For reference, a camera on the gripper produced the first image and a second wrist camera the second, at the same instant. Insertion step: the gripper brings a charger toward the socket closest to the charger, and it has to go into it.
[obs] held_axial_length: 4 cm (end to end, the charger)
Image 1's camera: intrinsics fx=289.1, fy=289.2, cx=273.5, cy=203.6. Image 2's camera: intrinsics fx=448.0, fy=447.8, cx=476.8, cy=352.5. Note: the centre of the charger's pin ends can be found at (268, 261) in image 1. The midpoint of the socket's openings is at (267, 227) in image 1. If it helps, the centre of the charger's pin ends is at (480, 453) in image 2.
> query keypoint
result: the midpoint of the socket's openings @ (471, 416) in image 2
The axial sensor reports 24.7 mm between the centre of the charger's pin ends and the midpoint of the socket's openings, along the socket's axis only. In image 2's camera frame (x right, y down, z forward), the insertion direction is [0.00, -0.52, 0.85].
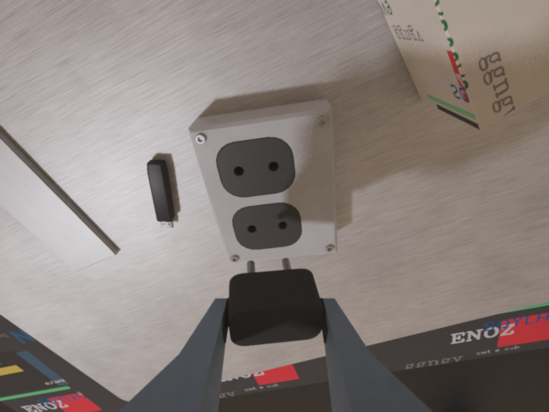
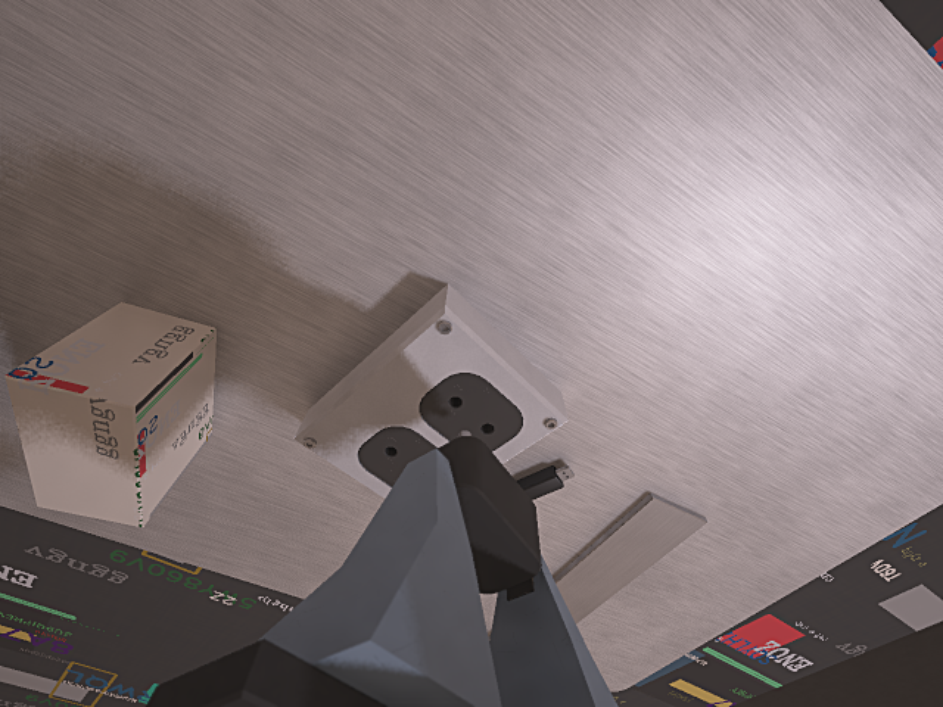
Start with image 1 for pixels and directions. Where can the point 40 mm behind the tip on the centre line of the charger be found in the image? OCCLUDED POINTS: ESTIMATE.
(277, 327)
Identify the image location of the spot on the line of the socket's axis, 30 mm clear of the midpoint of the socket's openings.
(266, 261)
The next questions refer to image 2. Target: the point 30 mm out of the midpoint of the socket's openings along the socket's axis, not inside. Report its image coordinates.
(470, 470)
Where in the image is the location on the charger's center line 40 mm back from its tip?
(475, 544)
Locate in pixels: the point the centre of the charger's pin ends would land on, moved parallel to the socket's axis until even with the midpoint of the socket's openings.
(480, 409)
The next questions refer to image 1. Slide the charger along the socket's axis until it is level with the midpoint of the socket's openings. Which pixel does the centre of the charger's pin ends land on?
(268, 233)
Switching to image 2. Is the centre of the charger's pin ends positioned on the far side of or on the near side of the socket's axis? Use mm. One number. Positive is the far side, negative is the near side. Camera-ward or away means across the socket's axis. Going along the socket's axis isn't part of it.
-3.4
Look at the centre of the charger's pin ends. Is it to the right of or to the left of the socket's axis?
right
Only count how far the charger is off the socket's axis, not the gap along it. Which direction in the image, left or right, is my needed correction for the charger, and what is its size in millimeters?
Left, 3.4 mm
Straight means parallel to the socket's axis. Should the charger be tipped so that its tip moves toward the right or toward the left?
Its tip should move toward the left.
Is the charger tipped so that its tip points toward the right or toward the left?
Its tip points toward the right.
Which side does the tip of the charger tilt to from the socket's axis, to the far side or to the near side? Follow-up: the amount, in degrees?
far side, 6.1°
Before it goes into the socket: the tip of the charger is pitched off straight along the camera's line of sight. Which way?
Away from the lens
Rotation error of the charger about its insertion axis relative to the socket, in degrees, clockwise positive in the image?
+8.2
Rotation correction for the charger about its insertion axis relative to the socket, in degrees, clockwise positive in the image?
-8.2
